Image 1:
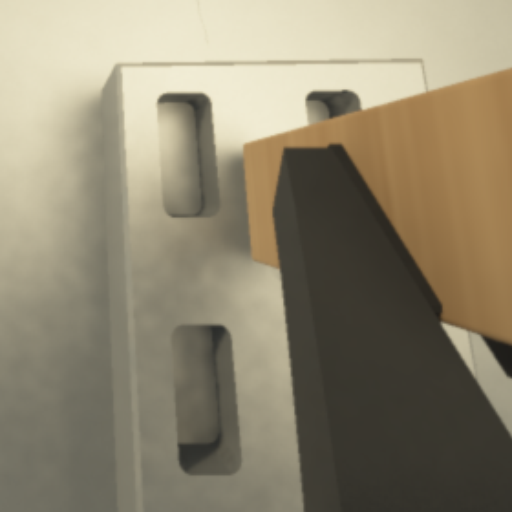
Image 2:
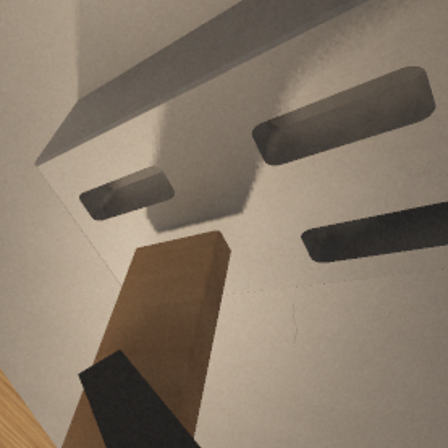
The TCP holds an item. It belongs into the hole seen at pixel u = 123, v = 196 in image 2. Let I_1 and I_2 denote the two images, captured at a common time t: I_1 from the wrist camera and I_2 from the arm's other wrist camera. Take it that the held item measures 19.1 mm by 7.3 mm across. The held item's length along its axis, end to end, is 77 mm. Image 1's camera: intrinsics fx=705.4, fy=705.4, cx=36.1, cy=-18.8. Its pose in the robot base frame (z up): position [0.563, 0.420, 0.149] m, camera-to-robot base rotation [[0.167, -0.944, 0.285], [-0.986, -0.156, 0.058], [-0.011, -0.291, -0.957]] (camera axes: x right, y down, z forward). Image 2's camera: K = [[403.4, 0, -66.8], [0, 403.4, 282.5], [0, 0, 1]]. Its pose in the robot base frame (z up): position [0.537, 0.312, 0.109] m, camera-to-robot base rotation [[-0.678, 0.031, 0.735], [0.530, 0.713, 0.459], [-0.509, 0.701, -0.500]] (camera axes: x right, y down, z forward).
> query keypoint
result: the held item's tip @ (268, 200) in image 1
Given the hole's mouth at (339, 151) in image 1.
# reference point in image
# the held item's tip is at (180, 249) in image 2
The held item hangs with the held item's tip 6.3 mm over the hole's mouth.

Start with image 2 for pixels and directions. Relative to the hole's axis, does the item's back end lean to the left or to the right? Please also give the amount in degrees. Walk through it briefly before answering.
Tip at (180, 249)
30 mm back along its center line: (152, 346)
If it were straight, that would be at (151, 345)
The difference has a component of 1.7 px to the right
At about 5.55 px/mm, that's 1.7 / 5.55 = 0.3 mm
Its back end leans asin(0.3 / 30) = 1° that way, so its tip points to the left
=> 1 degree right
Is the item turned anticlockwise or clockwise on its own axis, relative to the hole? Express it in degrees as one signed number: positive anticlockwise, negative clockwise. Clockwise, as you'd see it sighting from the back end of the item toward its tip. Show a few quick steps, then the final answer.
Across its tip, its midline runs from (143, 256) to (223, 240)
Matched to the hole, that would run from (143, 257) to (223, 240)
So it's rolled about 1° clockwise
=> -1
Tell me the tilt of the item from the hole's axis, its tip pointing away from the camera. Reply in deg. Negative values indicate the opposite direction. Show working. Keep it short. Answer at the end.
Tip at (180, 249)
30 mm back along its center line: (152, 346)
If it were straight, that would be at (151, 345)
The difference has a component of 1.1 px further from the camera
At about 2.87 px/mm, that's 1.1 / 2.87 = 0.4 mm
Its back end leans asin(0.4 / 30) = 1° that way, so its tip points nearer to the camera
=> -1
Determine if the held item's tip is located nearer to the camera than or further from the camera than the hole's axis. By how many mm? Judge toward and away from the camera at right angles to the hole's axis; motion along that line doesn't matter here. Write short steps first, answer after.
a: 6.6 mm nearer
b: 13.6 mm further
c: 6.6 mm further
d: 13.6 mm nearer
Image 2: tip at (180, 249), hole at (123, 196)
Image 1: tip at (268, 200), hole at (339, 151)
Let g be the gap along the axis, d the offset away from image 2's camera, and s the offset to the right in image 2
s ≈ 16.4 mm
In image 2 it looks 7.5 mm out along the axis: 0.61 g + 0.79 d - 0.09 s = 7.5
In image 1 it looks -12.9 mm out along the axis: 0.38 g - 0.62 d - 0.68 s = -12.9
Solving: g = 6.2 mm, d = 6.6 mm
=> c
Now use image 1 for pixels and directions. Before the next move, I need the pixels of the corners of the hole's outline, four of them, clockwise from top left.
(303, 90), (358, 89), (377, 214), (319, 215)
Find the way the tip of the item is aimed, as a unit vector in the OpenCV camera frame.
[0.03, 0.29, 0.96]
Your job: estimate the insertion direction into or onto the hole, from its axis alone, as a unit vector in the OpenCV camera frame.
[0.01, 0.29, 0.96]
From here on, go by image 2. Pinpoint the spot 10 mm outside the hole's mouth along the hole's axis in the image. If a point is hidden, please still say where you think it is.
(112, 220)
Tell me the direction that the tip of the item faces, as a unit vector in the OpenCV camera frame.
[0.50, -0.71, 0.49]
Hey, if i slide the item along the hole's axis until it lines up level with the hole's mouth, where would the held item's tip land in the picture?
(185, 232)
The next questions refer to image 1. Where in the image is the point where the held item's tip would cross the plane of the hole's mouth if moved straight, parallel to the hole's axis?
(257, 200)
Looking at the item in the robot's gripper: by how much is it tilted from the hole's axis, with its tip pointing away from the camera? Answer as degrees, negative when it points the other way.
1
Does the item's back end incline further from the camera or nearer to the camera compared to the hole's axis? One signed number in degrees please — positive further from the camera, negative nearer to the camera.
-1
